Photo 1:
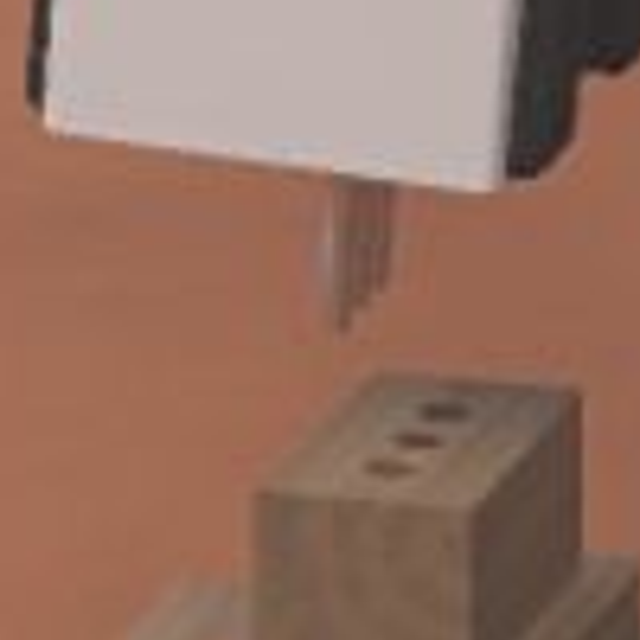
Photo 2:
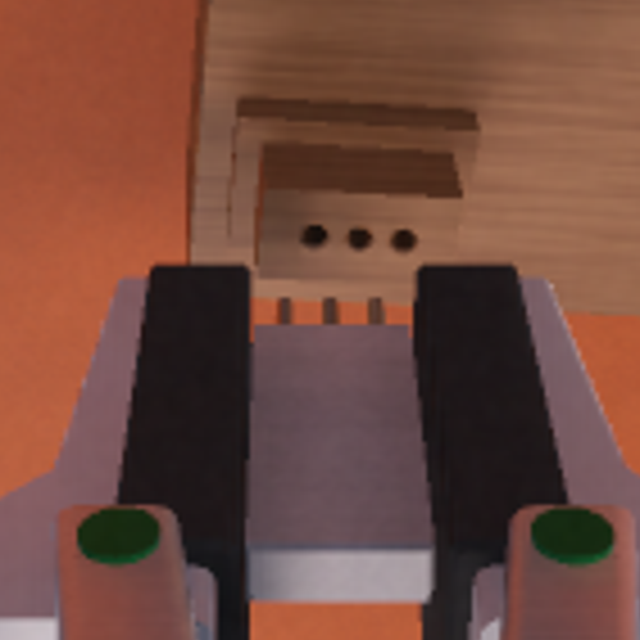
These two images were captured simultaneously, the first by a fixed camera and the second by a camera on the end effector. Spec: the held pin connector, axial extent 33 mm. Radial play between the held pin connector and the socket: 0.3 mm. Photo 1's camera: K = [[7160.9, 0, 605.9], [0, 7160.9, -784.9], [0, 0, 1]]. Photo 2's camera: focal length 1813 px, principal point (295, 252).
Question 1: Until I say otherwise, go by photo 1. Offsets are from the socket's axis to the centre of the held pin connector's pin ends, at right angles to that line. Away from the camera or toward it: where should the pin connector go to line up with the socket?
Toward it
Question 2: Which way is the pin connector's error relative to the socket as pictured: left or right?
Left
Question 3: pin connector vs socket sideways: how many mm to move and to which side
3 mm, right
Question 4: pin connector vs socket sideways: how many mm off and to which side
3 mm, left
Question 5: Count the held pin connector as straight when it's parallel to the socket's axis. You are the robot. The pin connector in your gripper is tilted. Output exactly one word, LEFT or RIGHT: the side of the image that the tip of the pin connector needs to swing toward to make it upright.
RIGHT
